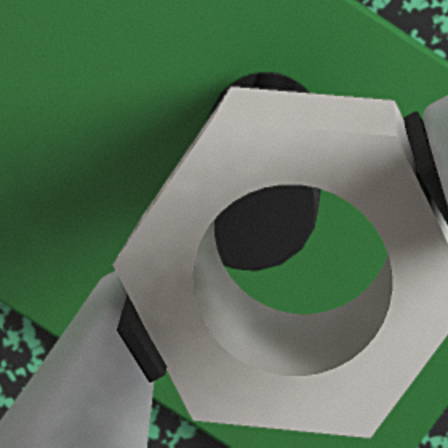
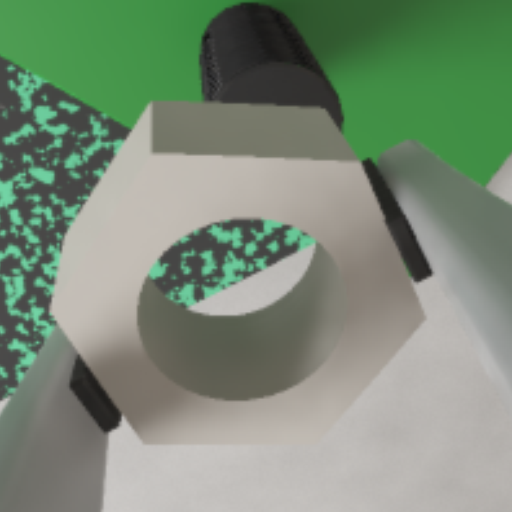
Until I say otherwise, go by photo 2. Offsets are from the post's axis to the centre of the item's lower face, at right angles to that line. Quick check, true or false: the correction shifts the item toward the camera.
True

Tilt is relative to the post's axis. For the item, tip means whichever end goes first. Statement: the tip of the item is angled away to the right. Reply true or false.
false

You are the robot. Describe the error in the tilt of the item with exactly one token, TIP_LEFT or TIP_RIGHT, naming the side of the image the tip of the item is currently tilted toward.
TIP_LEFT

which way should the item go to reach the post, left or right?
right

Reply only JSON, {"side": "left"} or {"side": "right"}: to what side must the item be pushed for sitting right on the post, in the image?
{"side": "right"}

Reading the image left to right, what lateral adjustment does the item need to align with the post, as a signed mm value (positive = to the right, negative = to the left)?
+11 mm
